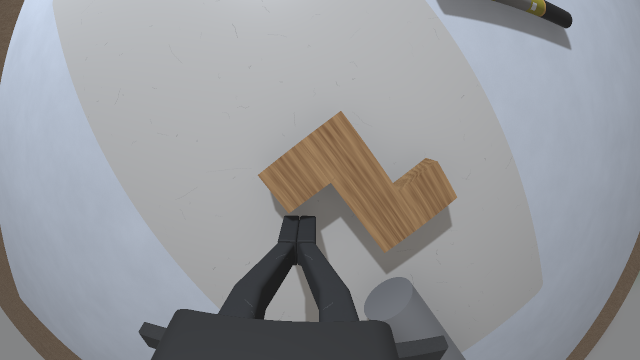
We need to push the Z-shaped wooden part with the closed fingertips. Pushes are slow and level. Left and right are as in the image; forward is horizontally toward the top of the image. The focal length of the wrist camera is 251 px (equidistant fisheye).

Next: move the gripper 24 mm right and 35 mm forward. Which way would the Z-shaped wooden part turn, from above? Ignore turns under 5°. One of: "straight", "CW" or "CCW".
CW

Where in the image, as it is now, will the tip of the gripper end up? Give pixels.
(342, 166)
